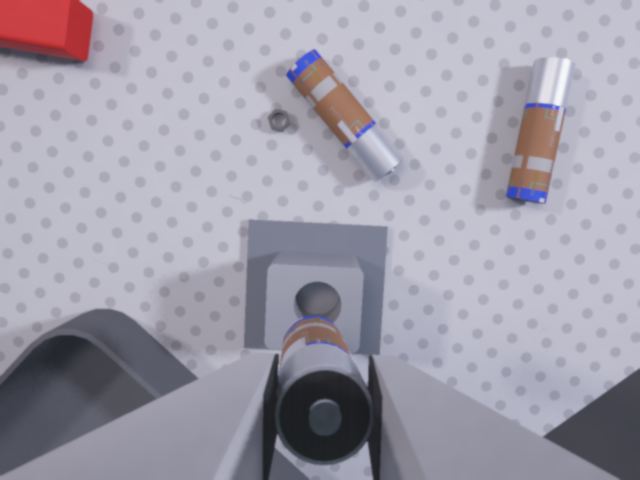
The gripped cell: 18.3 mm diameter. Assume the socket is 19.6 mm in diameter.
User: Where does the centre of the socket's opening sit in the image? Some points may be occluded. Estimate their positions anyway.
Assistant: x=317, y=305
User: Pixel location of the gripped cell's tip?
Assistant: x=312, y=345
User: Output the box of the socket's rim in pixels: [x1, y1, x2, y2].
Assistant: [293, 281, 341, 328]
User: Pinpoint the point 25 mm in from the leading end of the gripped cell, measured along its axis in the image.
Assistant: x=316, y=364
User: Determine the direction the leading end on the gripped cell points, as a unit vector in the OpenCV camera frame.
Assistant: [-0.05, 0.00, 1.00]
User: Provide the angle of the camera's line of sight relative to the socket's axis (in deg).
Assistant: 12
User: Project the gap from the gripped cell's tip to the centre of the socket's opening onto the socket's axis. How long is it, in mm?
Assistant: Hard to tell from nearly end-on: about 38 to 61 mm. A side view would settle it.
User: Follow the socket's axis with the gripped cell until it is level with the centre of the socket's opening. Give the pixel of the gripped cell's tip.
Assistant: x=315, y=304
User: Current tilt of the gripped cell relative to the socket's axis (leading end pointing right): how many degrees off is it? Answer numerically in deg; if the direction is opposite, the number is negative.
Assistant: -3
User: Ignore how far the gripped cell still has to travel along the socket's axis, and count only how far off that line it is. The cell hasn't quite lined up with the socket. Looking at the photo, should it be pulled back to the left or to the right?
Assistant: It should be pulled back to the right.
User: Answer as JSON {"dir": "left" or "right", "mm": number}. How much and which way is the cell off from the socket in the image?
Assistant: {"dir": "left", "mm": 1.0}
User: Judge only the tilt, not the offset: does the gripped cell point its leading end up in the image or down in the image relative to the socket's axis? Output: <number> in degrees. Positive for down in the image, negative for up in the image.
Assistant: 6
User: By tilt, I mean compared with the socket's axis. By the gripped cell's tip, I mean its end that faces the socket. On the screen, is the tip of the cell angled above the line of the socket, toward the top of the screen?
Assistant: No
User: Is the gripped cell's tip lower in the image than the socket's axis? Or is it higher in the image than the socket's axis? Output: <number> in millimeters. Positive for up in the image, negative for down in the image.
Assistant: 0.3
